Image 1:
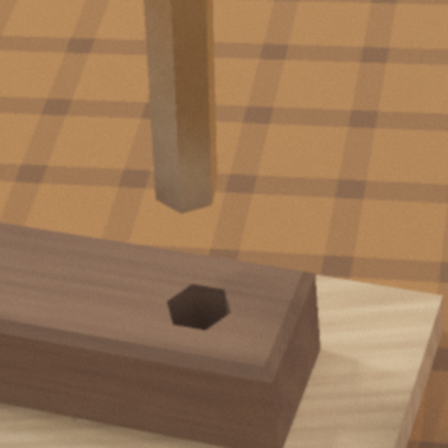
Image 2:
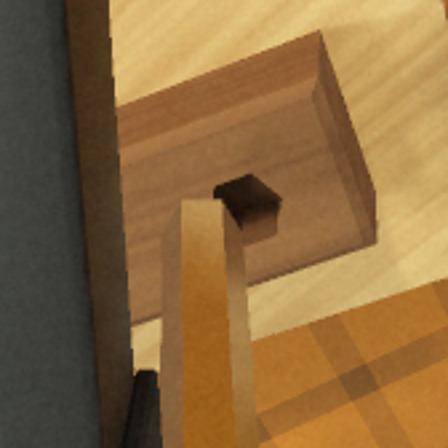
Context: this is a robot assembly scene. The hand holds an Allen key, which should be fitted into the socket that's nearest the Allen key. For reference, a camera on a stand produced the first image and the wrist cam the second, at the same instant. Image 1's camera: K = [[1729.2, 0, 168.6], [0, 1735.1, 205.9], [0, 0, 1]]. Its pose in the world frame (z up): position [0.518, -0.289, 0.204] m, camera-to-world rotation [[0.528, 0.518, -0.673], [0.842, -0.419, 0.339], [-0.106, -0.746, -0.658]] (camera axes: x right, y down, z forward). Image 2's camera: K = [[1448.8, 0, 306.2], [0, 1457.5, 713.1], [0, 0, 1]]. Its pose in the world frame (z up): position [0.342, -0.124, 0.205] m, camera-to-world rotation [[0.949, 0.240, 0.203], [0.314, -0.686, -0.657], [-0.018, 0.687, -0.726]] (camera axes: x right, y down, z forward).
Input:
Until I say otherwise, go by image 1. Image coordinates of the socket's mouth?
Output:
(198, 306)

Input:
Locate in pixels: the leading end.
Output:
(186, 193)

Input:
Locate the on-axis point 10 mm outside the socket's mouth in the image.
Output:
(192, 257)

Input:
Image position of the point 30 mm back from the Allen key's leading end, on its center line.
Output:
(179, 29)

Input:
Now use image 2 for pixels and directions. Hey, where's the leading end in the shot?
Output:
(202, 231)

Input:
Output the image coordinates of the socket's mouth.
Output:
(245, 211)

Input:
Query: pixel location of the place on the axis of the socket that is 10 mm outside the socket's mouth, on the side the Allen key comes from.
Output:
(241, 247)

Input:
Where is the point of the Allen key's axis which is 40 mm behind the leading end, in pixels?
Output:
(208, 413)

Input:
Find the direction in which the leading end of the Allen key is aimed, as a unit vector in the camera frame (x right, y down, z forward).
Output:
[-0.07, -0.68, 0.73]

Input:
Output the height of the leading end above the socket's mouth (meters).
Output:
0.0164 m

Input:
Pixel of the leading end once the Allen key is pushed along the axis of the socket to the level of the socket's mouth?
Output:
(211, 173)

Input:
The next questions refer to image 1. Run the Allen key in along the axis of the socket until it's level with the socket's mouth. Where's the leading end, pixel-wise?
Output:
(197, 276)

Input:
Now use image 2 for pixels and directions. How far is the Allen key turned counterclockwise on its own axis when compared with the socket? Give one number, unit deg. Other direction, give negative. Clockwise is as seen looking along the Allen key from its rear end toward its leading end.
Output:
-21

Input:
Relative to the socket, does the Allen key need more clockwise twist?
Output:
No.

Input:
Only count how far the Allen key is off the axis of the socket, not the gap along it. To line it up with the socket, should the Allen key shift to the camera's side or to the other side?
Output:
the other side

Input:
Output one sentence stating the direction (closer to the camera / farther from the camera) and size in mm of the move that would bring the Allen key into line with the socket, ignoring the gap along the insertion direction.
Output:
Move it 4.2 mm farther from the camera.

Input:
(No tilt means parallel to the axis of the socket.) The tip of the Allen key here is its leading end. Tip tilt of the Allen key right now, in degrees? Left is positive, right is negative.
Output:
+5°

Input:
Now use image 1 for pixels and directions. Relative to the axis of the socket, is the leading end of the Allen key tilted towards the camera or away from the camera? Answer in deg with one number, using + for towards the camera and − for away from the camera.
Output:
-3

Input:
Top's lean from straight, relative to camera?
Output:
3° toward the camera.
